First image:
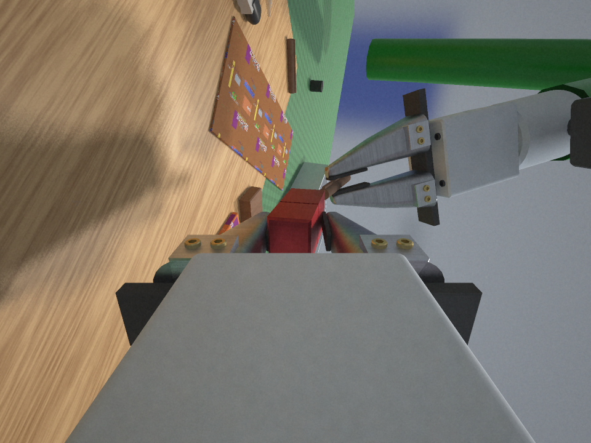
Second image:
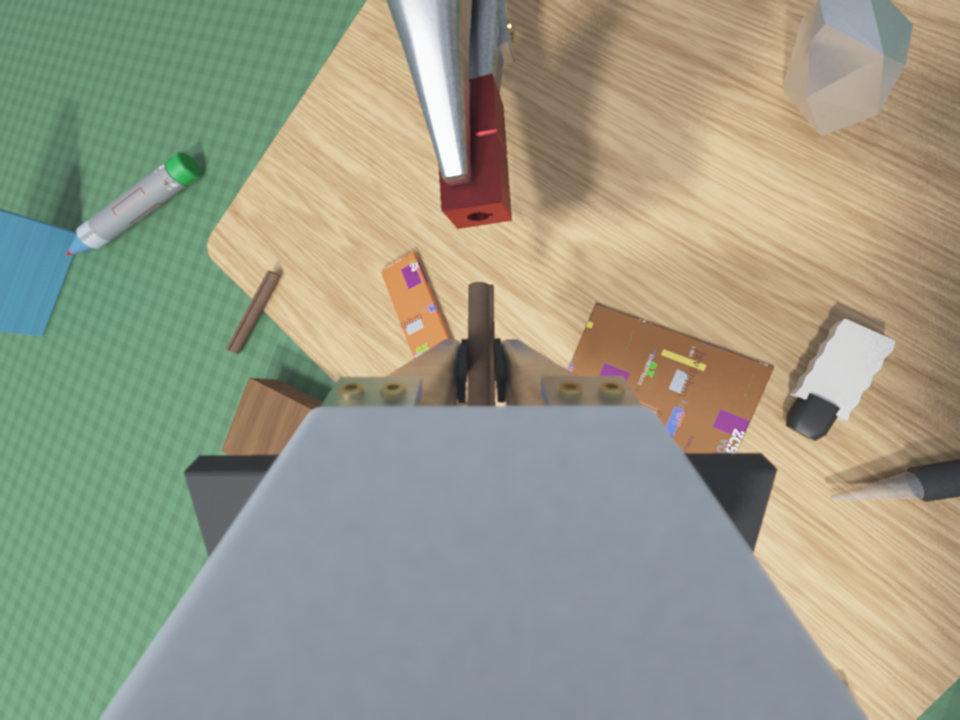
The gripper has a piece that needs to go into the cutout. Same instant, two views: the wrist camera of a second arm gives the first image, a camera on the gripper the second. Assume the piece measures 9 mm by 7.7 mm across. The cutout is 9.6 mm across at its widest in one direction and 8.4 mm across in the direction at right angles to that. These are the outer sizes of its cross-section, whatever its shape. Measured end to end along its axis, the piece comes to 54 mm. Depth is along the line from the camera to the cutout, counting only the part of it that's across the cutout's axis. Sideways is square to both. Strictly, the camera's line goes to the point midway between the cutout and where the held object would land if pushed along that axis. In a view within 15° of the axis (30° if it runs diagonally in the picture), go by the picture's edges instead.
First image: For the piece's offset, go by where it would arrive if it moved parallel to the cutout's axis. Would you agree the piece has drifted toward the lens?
Yes
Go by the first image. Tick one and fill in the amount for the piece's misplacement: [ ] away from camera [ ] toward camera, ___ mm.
Toward camera, 2.3 mm
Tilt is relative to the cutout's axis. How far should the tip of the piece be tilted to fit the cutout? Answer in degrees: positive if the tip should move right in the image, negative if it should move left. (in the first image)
+12°
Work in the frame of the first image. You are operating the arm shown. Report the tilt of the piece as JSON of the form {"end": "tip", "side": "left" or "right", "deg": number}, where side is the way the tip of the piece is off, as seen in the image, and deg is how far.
{"end": "tip", "side": "left", "deg": 12}
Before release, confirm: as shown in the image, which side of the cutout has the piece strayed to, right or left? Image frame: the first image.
Right
